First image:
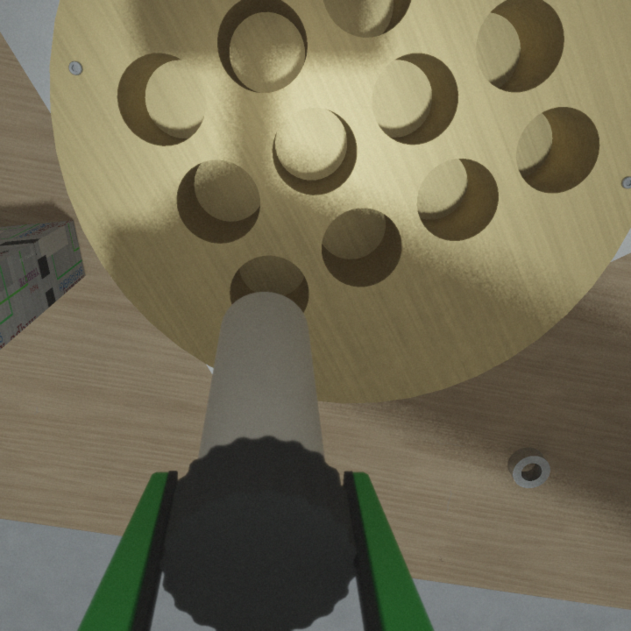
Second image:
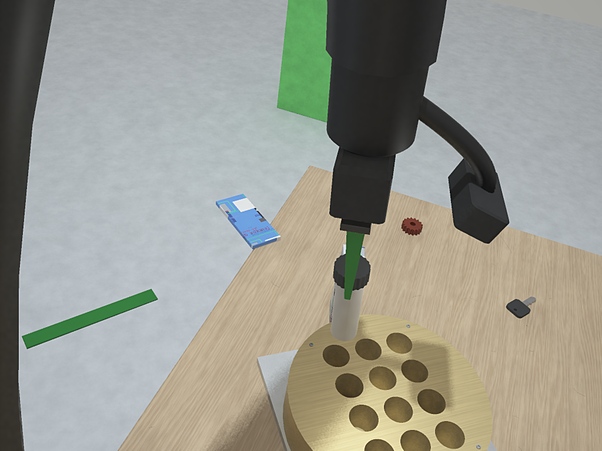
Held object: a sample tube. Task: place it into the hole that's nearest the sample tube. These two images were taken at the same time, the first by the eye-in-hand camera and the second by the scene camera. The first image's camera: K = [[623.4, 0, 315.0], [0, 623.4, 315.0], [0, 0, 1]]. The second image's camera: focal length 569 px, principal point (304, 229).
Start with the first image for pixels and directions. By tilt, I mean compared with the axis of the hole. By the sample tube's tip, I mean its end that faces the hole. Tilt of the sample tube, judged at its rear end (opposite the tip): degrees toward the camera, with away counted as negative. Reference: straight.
-4°
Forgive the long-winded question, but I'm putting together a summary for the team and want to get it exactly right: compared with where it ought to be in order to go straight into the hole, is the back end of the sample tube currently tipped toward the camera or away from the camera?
Away
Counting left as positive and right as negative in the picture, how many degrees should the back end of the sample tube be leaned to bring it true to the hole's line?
2°
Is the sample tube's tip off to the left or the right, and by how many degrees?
The left, 2°
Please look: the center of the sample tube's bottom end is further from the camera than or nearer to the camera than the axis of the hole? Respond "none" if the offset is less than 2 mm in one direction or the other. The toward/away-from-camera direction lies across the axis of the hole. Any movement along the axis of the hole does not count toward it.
none
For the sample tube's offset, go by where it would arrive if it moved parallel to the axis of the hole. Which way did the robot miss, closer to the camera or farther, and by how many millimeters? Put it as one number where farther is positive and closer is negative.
-0.9 mm
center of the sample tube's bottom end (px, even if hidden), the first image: (264, 330)
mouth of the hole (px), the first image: (269, 294)
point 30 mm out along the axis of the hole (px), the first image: (265, 324)
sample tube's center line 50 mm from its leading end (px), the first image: (262, 434)
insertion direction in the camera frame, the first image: [-0.04, -0.33, 0.94]
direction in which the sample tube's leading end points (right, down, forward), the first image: [-0.06, -0.41, 0.91]
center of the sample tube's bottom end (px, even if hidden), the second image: (343, 331)
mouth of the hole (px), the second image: (336, 355)
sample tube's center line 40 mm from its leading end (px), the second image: (347, 302)
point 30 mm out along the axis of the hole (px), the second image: (341, 336)
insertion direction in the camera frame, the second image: [-0.13, 0.76, 0.64]
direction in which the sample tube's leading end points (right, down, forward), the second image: [-0.04, 0.75, 0.66]
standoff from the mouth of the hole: 37.4 mm
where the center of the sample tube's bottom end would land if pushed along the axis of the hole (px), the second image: (337, 355)
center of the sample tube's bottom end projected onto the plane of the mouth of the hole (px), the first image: (269, 291)
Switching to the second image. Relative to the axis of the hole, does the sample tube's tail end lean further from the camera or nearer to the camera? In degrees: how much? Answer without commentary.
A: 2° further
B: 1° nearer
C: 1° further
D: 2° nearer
D
